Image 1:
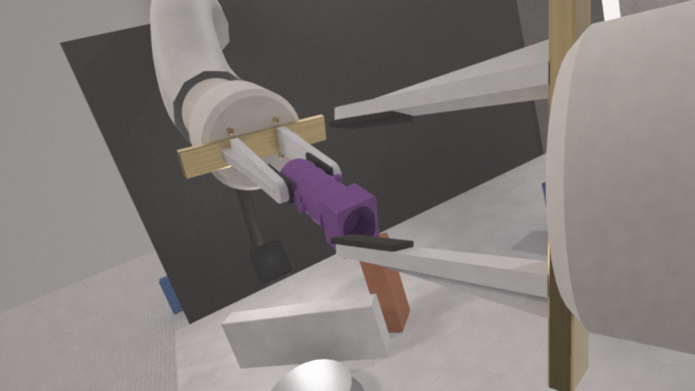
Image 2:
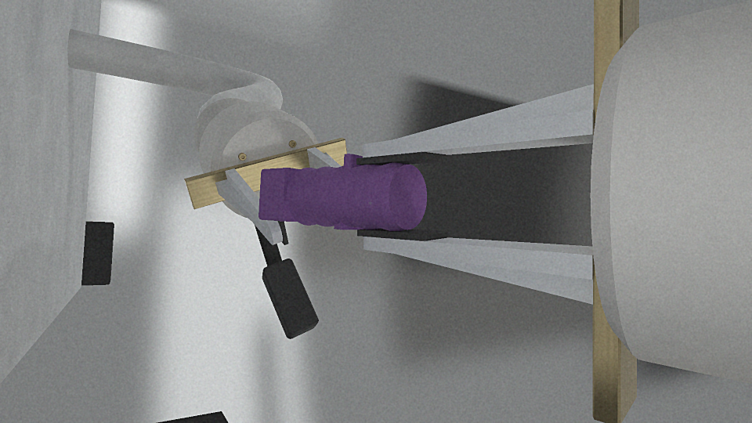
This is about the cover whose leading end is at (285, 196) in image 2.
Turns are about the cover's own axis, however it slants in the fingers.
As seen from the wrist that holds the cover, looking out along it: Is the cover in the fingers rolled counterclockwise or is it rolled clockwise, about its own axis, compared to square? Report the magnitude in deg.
4° clockwise
